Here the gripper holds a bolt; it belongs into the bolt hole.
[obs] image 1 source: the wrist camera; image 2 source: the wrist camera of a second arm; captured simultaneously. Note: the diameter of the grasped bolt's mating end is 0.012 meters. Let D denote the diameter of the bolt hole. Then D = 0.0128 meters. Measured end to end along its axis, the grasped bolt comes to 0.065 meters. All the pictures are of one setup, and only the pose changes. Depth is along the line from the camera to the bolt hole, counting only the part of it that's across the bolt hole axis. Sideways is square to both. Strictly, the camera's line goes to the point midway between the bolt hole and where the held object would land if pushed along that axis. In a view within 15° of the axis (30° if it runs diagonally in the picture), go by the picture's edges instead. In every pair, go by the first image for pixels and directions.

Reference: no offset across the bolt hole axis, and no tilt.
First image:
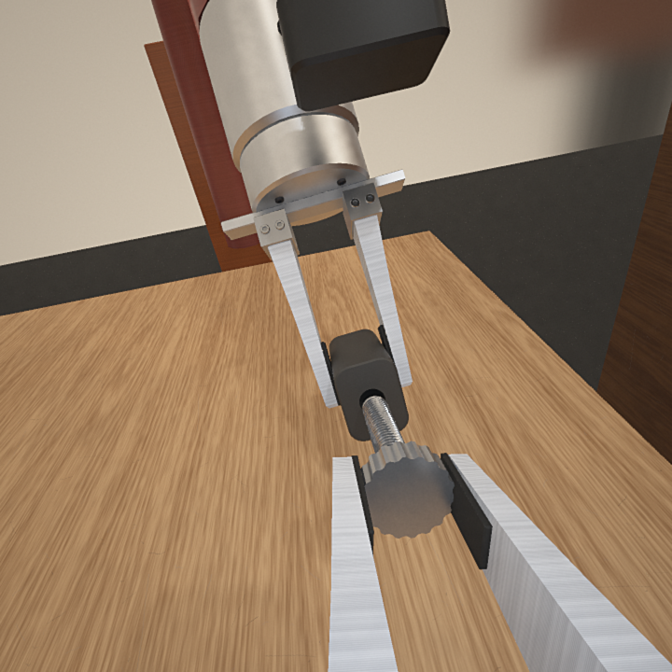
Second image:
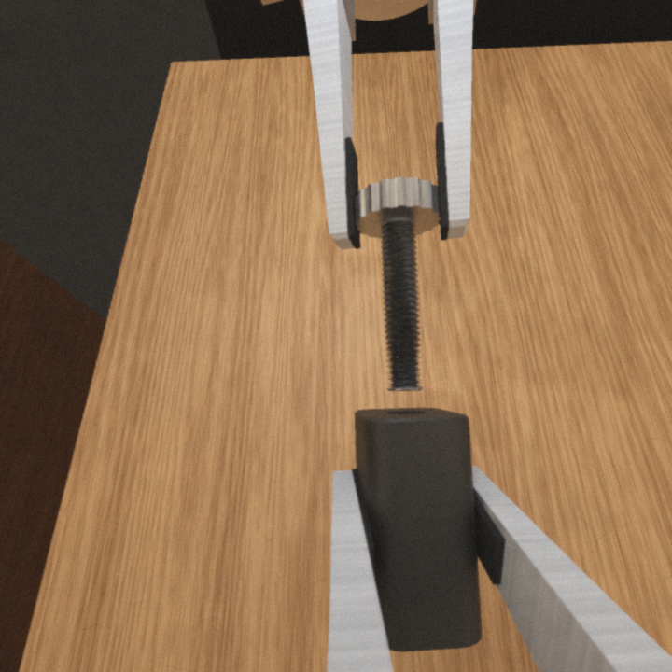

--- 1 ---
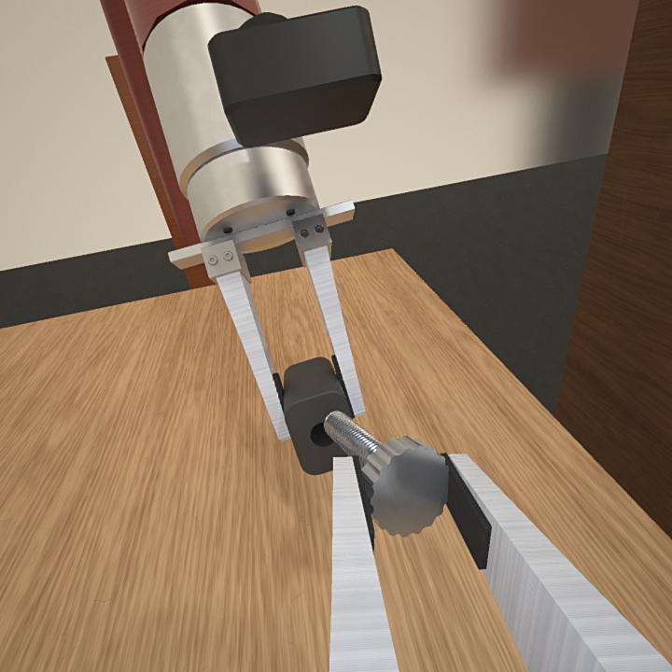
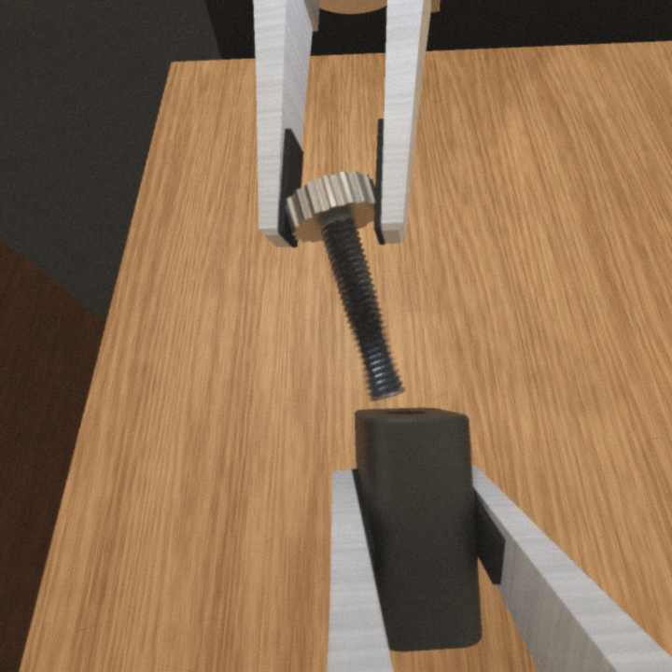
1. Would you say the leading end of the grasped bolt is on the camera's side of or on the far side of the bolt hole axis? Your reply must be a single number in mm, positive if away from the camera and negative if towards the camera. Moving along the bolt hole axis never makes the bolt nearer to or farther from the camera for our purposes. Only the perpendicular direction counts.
-6.9
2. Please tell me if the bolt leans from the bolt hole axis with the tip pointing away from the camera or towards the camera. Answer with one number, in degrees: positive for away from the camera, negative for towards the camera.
+2
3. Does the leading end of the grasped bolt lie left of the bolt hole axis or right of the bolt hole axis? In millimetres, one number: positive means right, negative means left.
+6.6
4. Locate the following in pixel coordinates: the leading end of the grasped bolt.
(335, 423)
